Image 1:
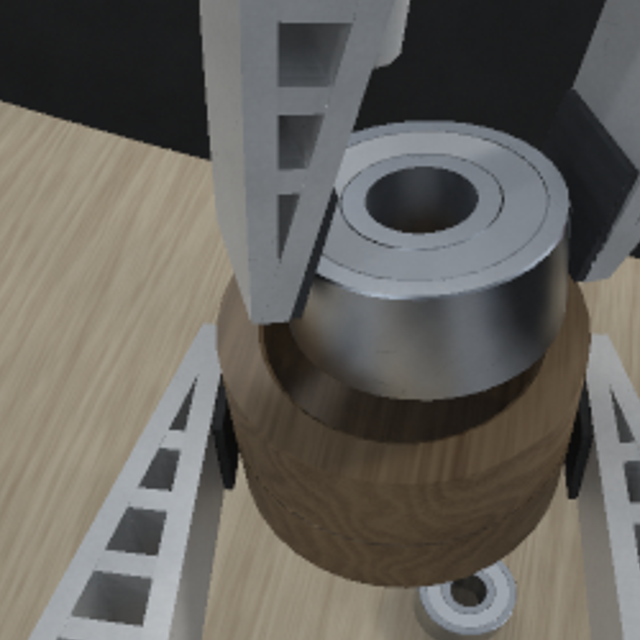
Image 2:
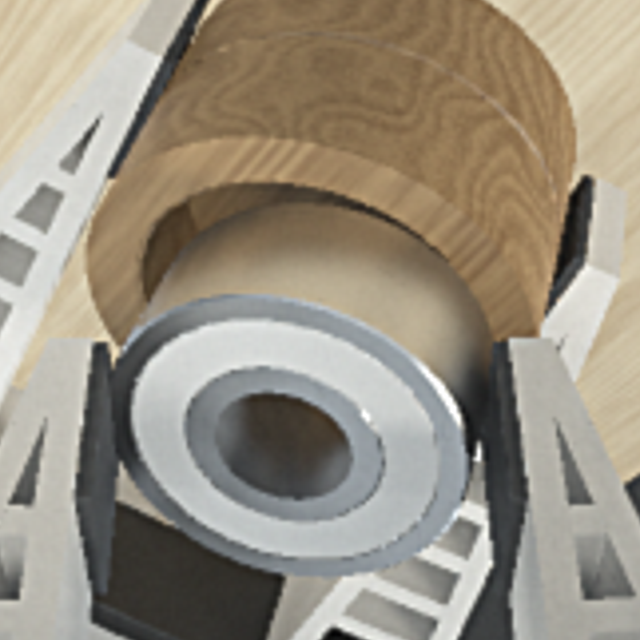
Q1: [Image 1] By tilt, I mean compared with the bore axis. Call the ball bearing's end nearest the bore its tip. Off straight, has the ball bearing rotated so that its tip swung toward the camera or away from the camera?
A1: Toward the camera

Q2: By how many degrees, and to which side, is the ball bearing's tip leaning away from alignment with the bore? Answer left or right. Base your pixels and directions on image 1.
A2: 3.1 degrees, right

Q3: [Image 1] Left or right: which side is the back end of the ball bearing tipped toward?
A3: Left

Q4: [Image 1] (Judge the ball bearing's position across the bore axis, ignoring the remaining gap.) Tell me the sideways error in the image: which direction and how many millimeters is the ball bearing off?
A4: Right, 2.8 mm

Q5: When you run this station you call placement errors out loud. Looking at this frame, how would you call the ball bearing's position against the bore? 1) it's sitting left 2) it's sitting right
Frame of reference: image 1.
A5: 2

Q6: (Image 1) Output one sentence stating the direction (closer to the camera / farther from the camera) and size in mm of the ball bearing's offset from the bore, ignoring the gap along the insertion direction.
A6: The ball bearing is 1.0 mm farther from the camera.
